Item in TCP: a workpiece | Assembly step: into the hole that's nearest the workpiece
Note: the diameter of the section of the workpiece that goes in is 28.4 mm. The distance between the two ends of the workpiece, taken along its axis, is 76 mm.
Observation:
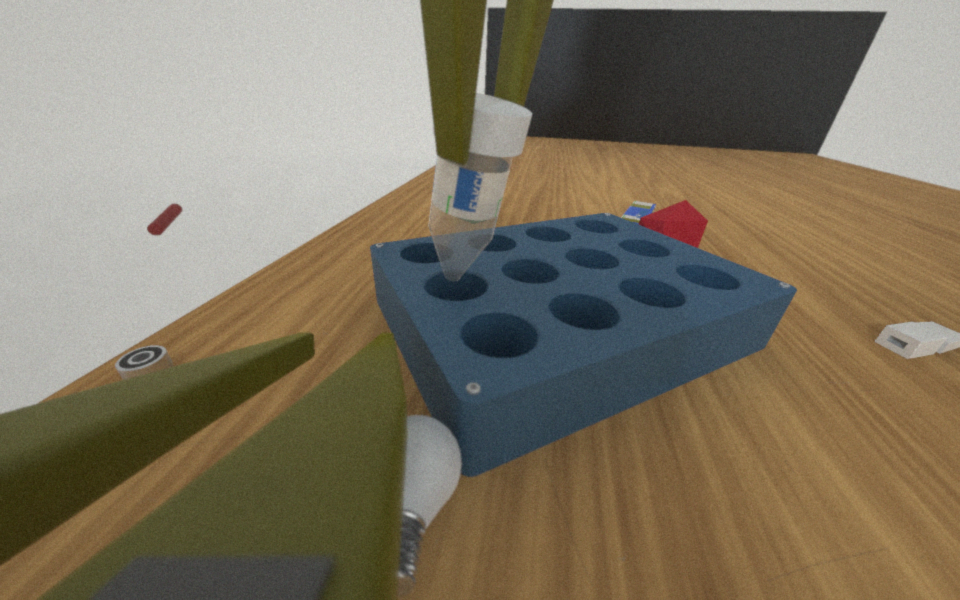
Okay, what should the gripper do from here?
Swing the workpiece's upper end 9° to the left and 8° further from the camera, pivoting on its lower end. Move the workpiece 2 mm to the right and 6 mm nearer to the camera. Then push it straight in.
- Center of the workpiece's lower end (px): x=452, y=276
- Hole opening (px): x=456, y=283
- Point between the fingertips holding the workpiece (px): x=479, y=149
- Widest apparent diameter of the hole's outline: 63 px
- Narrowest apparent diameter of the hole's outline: 30 px
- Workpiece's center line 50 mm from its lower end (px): x=471, y=174
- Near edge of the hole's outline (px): x=456, y=299
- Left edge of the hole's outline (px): x=424, y=283
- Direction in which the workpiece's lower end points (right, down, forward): [-0.20, 0.77, 0.60]
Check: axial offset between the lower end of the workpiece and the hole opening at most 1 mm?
Yes
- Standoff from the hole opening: 1 mm
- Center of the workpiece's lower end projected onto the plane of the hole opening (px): x=452, y=278
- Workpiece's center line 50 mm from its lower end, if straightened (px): x=451, y=167
